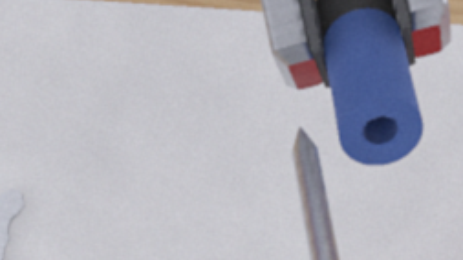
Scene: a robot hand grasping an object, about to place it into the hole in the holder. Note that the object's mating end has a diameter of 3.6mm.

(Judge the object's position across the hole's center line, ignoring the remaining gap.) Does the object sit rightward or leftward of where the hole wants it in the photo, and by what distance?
Leftward, 10.8 mm
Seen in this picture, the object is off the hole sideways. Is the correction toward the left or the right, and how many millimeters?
Toward the right, 10.8 mm
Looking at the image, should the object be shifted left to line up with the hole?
No
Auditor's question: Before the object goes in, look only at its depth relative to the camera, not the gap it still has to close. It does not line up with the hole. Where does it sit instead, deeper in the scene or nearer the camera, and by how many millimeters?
Nearer the camera, 10.4 mm
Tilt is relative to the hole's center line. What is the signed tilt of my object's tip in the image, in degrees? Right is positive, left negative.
-2°
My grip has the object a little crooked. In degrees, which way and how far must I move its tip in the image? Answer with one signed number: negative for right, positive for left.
-2°
